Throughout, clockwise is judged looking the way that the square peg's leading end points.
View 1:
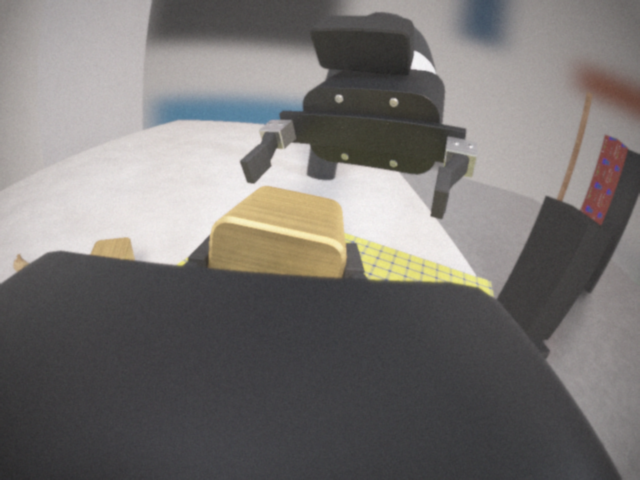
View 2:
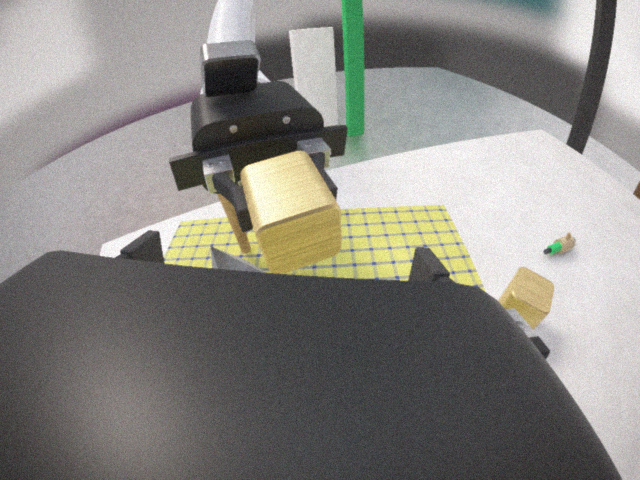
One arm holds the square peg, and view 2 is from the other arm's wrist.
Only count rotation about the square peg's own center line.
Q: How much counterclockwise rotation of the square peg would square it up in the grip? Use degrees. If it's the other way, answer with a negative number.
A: +8
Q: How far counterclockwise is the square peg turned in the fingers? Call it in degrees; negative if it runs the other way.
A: -8
